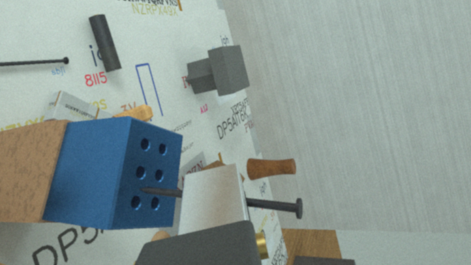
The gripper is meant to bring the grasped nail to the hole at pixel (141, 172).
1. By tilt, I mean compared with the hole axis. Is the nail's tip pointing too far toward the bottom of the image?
No

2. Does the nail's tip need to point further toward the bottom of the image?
Yes

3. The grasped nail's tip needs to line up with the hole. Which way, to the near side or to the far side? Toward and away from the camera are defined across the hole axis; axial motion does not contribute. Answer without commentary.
far side

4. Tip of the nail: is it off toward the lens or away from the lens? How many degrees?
Toward the lens, 5°

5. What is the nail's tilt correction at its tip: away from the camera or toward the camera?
The tip needs 5° away from the camera.
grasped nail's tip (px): (139, 189)
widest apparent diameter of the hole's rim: 13 px
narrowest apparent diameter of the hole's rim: 9 px
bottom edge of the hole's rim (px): (140, 178)
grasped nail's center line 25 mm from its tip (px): (194, 195)
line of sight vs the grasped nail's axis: 50°
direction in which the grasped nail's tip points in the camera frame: [-0.90, 0.06, 0.44]
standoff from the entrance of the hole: 5.7 mm
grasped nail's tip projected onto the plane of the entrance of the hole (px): (128, 188)
